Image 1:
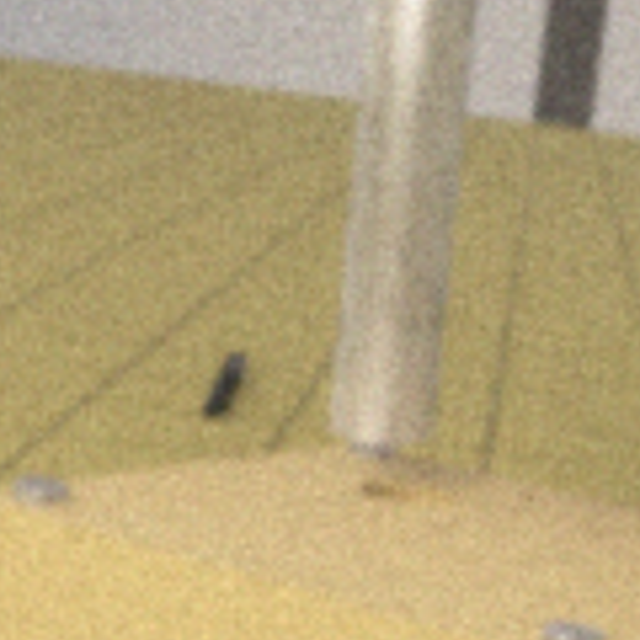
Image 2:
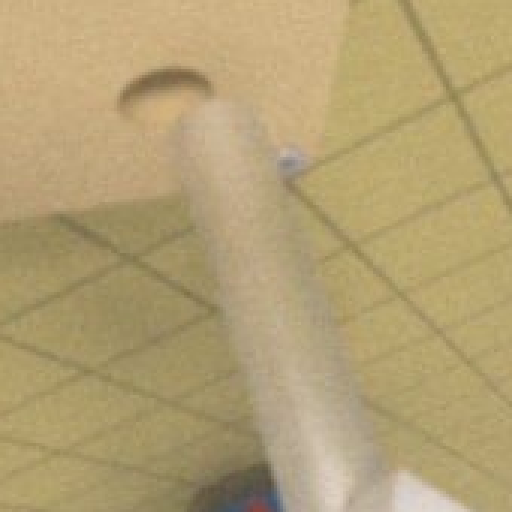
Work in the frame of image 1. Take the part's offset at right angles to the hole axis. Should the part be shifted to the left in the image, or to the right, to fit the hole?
It should be shifted to the right.
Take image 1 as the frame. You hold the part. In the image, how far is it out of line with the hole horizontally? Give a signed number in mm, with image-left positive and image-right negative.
+4.3 mm
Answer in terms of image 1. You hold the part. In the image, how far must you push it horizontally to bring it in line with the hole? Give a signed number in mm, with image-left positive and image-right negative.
-4.3 mm
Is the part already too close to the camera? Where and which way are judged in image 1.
No
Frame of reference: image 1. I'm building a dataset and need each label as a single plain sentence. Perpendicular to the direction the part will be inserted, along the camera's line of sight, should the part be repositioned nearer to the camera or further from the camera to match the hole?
It should be repositioned nearer to the camera.
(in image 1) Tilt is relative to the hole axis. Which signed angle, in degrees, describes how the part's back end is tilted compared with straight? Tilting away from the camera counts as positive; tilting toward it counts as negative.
-3°
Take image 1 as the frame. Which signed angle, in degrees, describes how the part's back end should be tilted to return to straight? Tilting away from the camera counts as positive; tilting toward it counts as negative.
+3°
